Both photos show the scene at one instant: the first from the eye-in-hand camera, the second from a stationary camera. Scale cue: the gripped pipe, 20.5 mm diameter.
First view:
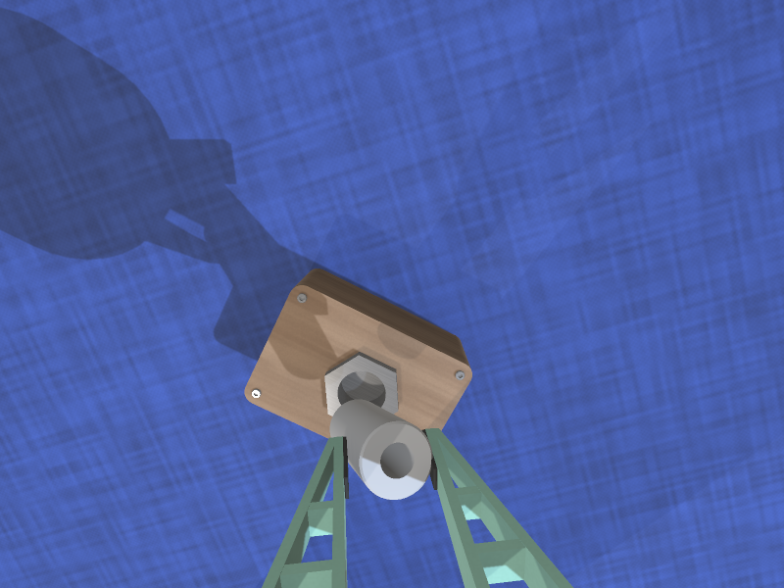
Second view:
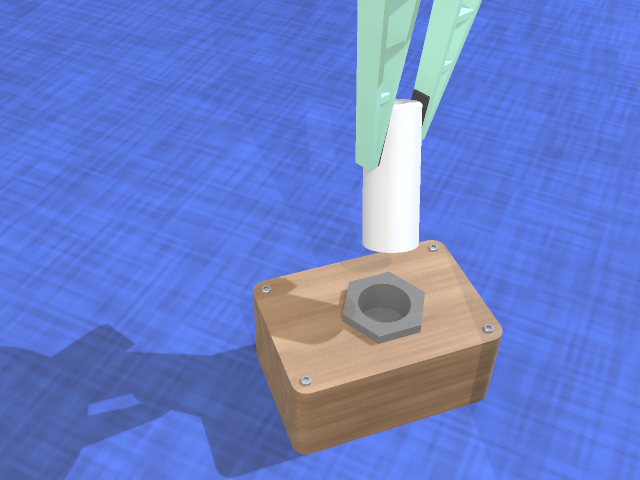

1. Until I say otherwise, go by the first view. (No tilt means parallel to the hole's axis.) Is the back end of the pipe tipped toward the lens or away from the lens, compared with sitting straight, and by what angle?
Toward the lens, 21°
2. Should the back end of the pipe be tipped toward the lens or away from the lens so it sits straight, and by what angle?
Away from the lens, 21°
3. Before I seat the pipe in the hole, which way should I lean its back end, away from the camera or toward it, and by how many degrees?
Away from the camera, by 21 degrees.
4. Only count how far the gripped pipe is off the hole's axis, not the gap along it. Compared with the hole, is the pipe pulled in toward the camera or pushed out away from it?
Pulled in
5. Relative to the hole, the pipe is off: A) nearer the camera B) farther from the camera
A
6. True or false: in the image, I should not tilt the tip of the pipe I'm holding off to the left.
True
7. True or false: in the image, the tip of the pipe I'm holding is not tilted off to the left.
False
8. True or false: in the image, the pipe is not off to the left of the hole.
True
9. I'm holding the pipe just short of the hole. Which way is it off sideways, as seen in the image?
Right.
